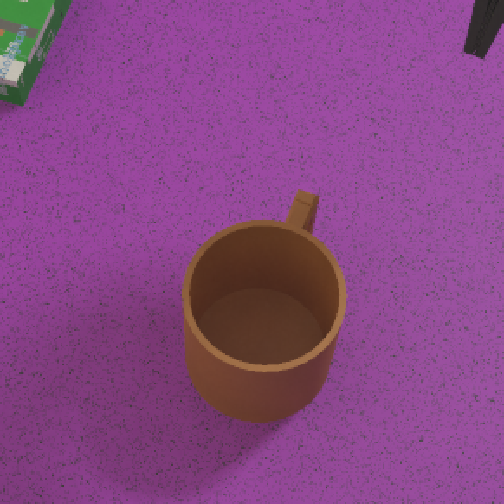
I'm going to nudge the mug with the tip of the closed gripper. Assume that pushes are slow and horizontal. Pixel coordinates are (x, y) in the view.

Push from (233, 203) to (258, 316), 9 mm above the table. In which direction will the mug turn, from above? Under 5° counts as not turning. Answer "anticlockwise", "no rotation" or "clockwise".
no rotation
